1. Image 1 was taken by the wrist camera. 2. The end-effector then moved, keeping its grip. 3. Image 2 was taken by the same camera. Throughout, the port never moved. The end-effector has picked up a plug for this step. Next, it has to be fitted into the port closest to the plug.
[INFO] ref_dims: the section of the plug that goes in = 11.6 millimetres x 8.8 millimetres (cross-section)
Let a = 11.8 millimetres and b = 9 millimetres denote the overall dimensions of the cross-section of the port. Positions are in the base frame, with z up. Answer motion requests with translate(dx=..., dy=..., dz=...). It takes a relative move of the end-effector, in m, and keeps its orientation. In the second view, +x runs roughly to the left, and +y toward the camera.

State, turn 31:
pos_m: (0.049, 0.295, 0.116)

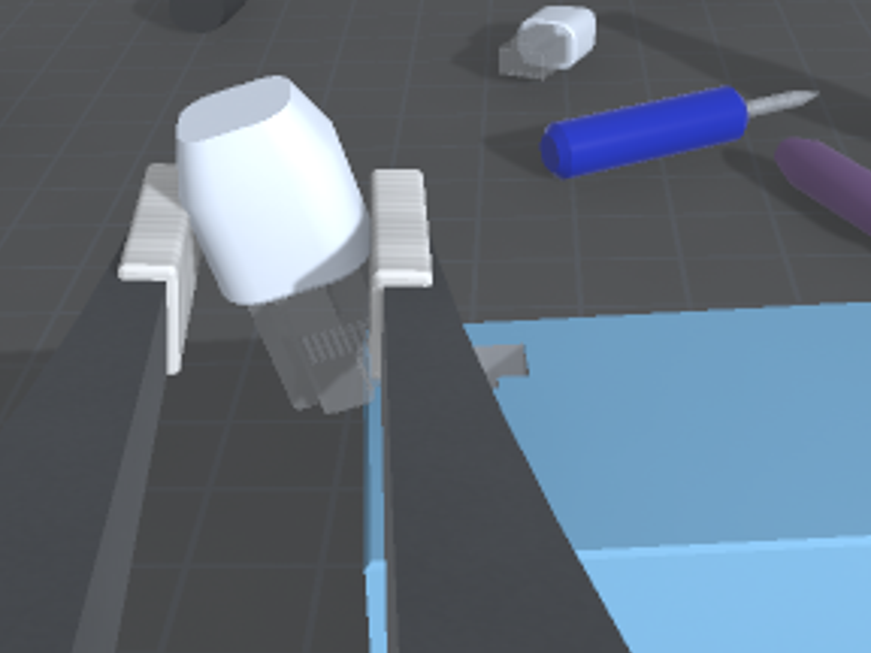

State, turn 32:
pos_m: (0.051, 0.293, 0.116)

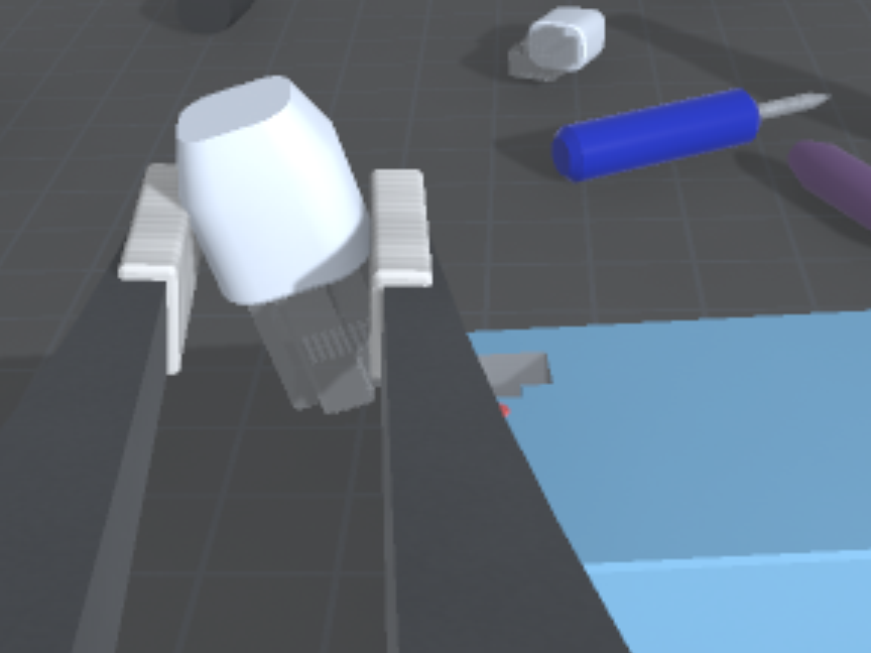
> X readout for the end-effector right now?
0.051
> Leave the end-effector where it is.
translate(dx=0.000, dy=0.000, dz=0.000)
